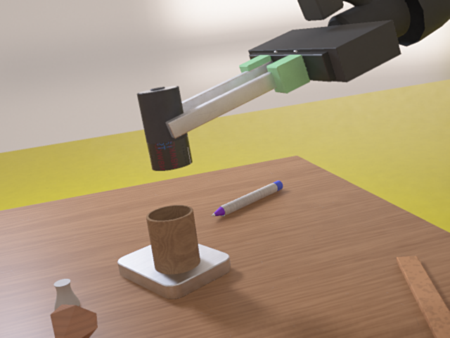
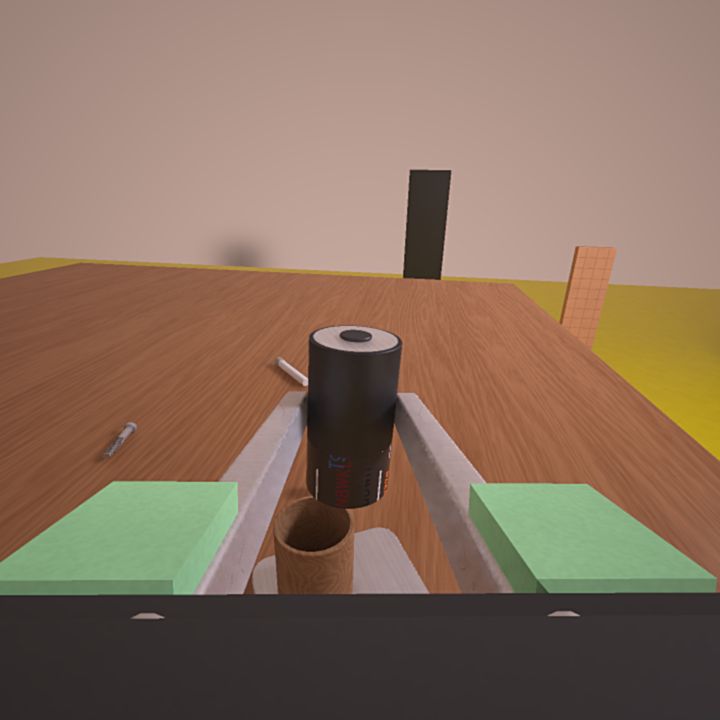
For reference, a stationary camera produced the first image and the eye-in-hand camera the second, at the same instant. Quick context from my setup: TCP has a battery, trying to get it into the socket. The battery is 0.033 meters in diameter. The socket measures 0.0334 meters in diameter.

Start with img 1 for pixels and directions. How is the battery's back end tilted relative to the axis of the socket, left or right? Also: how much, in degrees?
left, 2°
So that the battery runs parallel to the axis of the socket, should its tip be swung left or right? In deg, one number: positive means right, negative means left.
-2
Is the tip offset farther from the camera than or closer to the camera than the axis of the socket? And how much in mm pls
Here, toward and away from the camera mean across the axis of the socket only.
farther, 17 mm
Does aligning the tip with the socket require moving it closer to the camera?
yes
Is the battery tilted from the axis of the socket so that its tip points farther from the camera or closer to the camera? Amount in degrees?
closer, 2°
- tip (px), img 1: [172, 165]
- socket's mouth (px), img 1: [169, 212]
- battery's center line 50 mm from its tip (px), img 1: [160, 103]
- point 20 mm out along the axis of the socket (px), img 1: [165, 188]
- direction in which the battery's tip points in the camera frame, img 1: [0.16, 0.96, 0.23]
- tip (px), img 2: [347, 481]
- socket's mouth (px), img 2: [314, 522]
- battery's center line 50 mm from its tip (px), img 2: [354, 366]
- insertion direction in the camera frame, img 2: [-0.03, 0.93, 0.37]
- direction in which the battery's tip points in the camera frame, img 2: [-0.06, 0.94, 0.34]
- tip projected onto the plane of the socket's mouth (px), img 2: [346, 543]
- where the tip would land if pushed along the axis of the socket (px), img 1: [178, 204]
